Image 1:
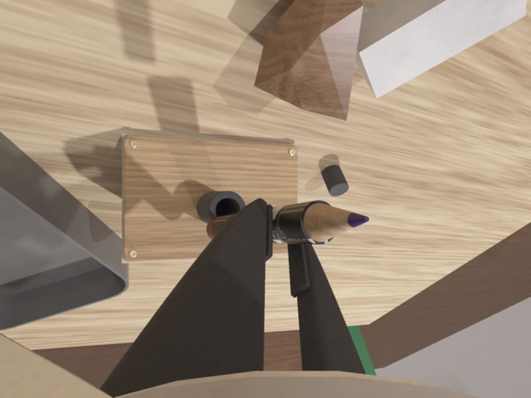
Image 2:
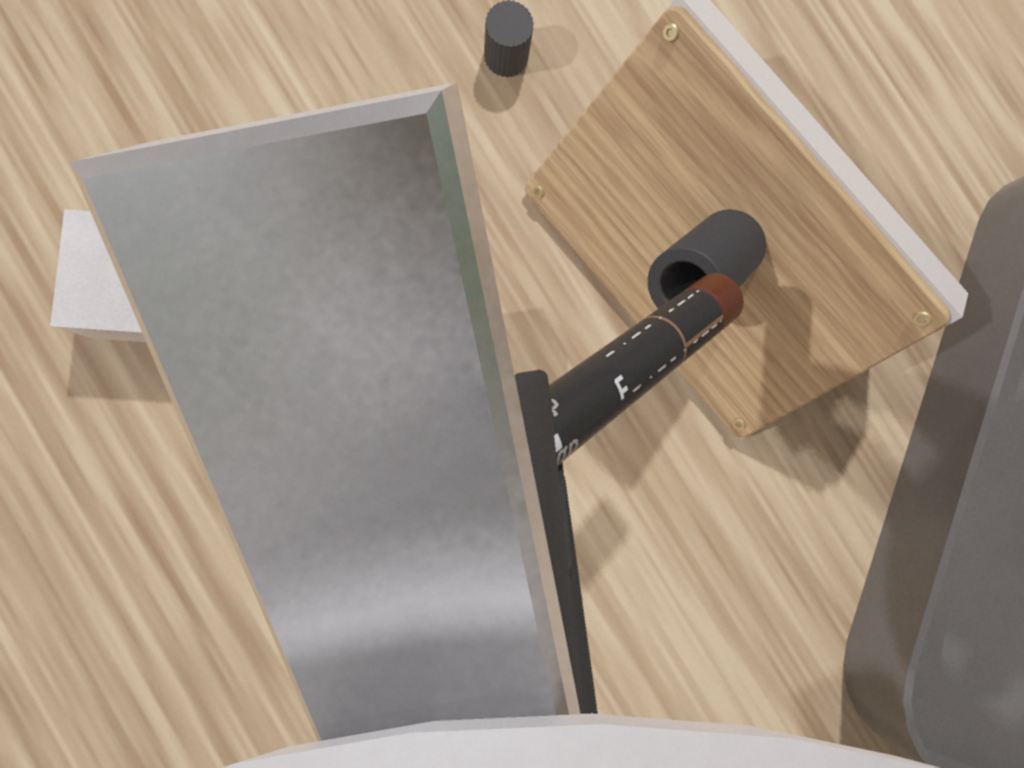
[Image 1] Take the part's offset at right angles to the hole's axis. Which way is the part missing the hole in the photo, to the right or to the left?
It's missing it to the left.

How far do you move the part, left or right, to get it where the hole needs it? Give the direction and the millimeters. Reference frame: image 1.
7.5 mm right

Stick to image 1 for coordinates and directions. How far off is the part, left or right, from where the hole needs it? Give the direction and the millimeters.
7.5 mm left

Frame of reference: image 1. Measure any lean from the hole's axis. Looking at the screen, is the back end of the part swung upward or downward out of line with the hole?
upward

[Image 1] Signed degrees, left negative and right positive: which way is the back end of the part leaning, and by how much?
+5°

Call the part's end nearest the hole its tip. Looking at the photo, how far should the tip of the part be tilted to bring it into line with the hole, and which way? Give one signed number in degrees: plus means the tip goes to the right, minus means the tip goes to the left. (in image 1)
5°

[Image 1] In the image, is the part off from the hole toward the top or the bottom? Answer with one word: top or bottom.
bottom

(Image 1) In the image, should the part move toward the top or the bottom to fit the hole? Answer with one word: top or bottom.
top
